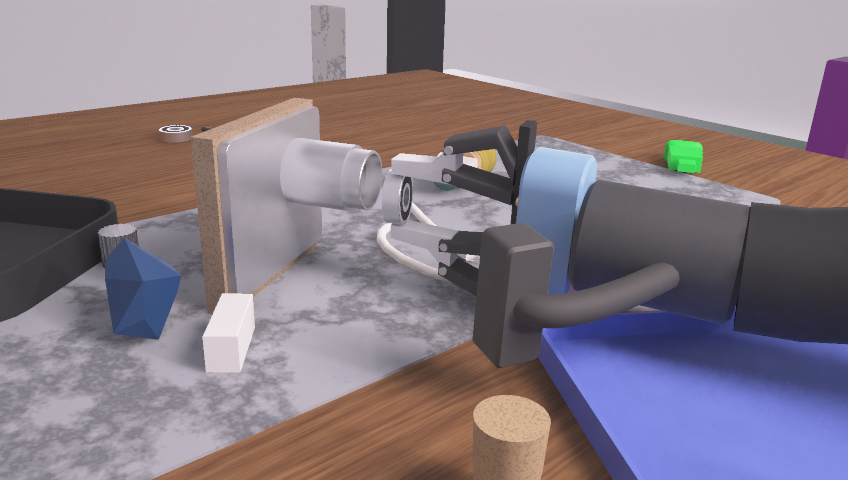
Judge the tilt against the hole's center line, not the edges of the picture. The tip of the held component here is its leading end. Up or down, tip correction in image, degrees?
Up 3°
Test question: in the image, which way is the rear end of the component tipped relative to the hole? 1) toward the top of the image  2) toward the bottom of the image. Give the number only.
1
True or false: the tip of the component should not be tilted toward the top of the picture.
False
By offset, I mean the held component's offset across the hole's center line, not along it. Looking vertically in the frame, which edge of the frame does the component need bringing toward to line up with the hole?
The top edge
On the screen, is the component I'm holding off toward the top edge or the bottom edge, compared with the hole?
bottom
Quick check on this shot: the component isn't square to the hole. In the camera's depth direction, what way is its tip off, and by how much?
Toward the camera, 4°
